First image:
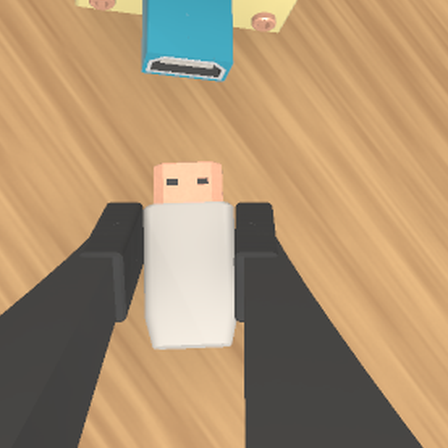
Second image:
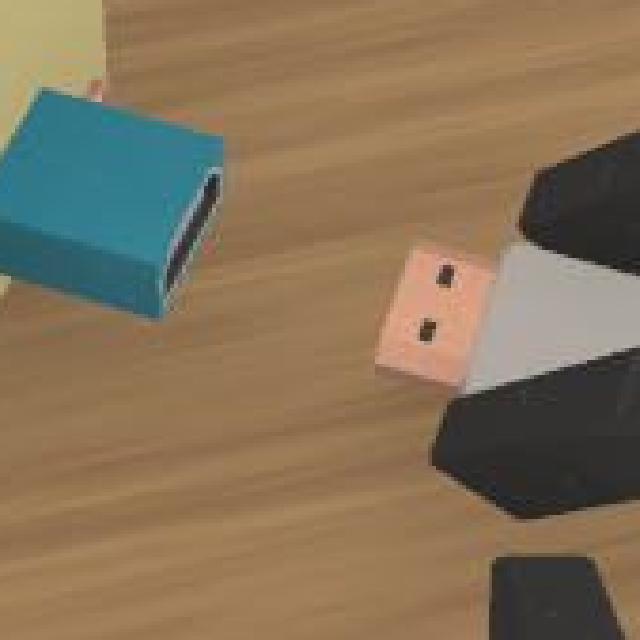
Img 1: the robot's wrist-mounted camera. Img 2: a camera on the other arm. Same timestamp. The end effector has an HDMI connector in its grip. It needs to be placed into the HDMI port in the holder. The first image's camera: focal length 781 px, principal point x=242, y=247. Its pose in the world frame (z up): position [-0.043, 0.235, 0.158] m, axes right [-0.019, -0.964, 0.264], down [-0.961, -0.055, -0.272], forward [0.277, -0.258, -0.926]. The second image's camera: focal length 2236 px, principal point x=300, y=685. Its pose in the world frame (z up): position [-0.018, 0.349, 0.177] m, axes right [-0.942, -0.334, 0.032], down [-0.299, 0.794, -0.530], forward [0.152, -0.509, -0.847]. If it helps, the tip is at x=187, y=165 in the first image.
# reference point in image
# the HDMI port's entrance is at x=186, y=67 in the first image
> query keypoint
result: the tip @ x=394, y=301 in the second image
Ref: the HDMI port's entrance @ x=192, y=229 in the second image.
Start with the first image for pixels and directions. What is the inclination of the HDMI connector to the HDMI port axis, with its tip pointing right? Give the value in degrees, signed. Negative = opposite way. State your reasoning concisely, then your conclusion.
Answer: Tip at x=187, y=165
30 mm back along its center line: x=191, y=309
If it were straight, that would be at x=187, y=308
The difference has a component of 3.9 px right
At about 5.12 px/mm, that's 3.9 / 5.12 = 0.8 mm
Its tail end leans asin(0.8 / 30) = 2° that way, so its tip points left
=> -2

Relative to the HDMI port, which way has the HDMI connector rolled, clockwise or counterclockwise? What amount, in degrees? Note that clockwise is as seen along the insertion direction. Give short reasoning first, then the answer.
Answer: Across its tip, its midline runs from x=153, y=166 to x=221, y=164
Matched to the HDMI port, that would run from x=153, y=163 to x=220, y=167
So it's rolled about 15° counterclockwise
=> counterclockwise, 15°

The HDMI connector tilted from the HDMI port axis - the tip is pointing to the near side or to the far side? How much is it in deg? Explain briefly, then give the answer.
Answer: Tip at x=187, y=165
30 mm back along its center line: x=191, y=309
If it were straight, that would be at x=187, y=308
The difference has a component of 1.3 px to the far side
At about 1.03 px/mm, that's 1.3 / 1.03 = 1.3 mm
Its tail end leans asin(1.3 / 30) = 2° that way, so its tip points to the near side
=> near side, 2°

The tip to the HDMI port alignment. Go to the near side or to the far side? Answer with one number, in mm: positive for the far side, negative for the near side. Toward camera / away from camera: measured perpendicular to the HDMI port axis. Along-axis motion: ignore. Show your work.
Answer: The first image: tip at x=187, y=165, HDMI port at x=186, y=67
The second image: tip at x=394, y=301, HDMI port at x=192, y=229
Let g be the gap along the axis, d the offset away from the first image's camera, and s the offset to the right in the first image
s ≈ 0.1 mm
In the first image it looks 19.6 mm out along the axis: 0.87 g + 0.49 d = 19.6
In the second image it looks 1.3 mm across the axis (down is positive): 0.5 d - 0.87 s = 1.3
Solving: g = 21.0 mm, d = 2.8 mm
=> -2.8
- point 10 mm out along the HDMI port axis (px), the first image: x=186, y=111
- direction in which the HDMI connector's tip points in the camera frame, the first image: [-0.04, -0.97, 0.23]
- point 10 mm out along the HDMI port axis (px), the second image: x=288, y=256
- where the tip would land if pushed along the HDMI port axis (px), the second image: x=194, y=244
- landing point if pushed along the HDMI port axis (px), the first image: x=187, y=74

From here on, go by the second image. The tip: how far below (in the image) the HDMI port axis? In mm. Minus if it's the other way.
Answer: +1.3

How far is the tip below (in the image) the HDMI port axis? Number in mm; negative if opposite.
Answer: +1.3

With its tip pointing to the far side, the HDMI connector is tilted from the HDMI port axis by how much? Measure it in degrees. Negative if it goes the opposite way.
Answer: -3
